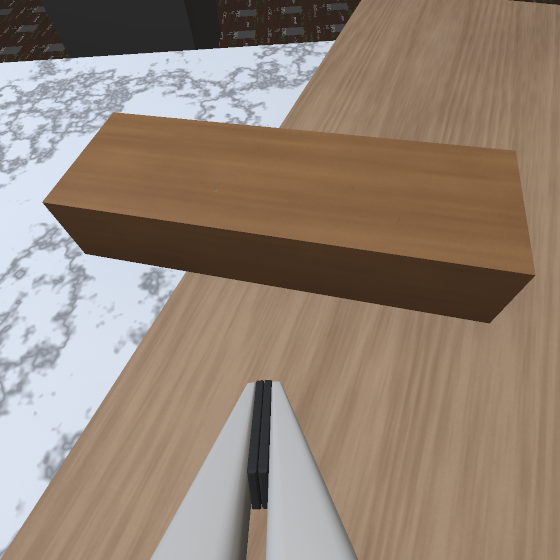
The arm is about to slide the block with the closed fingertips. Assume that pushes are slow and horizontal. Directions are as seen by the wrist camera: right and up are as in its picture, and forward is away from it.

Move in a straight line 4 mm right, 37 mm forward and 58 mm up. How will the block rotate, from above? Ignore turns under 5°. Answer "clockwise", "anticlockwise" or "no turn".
no turn

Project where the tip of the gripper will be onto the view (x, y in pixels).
(279, 228)

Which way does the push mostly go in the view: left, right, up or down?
up

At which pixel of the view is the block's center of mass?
(281, 206)

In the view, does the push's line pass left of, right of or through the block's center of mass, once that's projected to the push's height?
Through it

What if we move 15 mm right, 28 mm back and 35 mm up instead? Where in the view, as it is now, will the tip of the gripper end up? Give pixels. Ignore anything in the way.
(324, 286)
